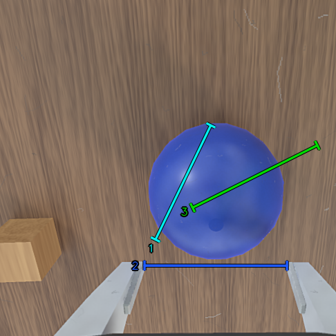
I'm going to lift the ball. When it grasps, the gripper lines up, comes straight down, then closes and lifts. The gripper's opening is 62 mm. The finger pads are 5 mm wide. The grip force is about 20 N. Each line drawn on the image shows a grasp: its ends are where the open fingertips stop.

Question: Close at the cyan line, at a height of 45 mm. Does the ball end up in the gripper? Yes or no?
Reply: No
